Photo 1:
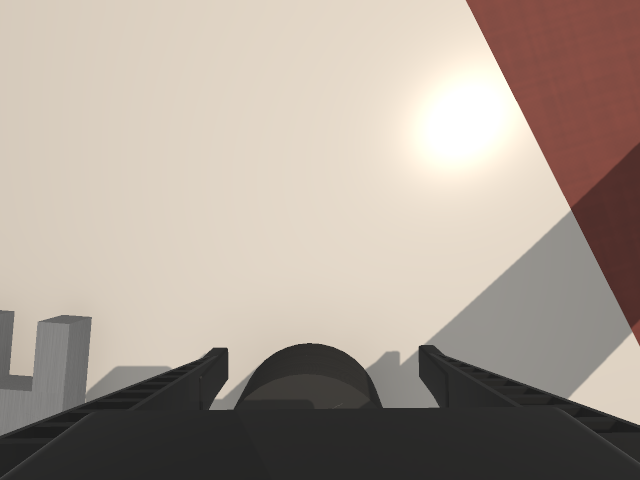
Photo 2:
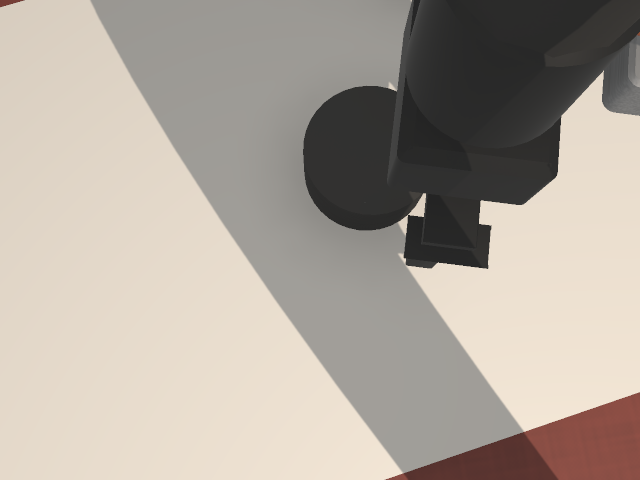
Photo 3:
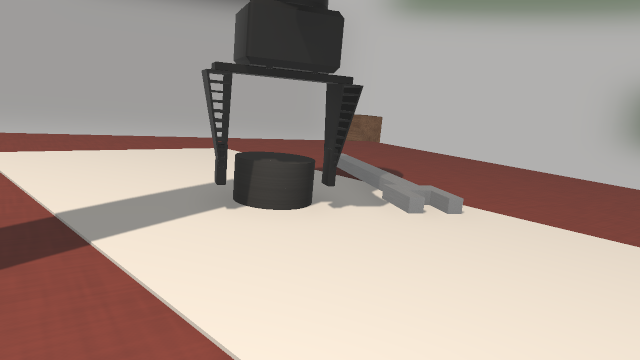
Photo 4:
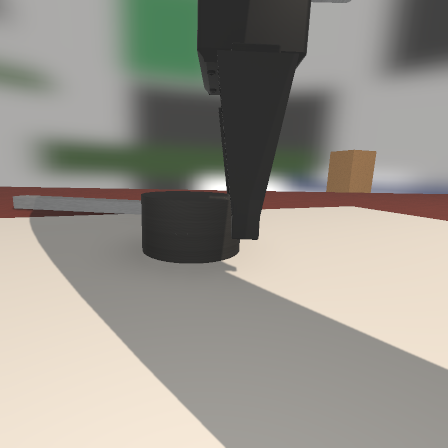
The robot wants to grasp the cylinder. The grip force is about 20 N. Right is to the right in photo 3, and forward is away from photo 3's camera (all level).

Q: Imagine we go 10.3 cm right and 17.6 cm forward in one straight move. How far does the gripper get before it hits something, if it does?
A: About 2.1 cm
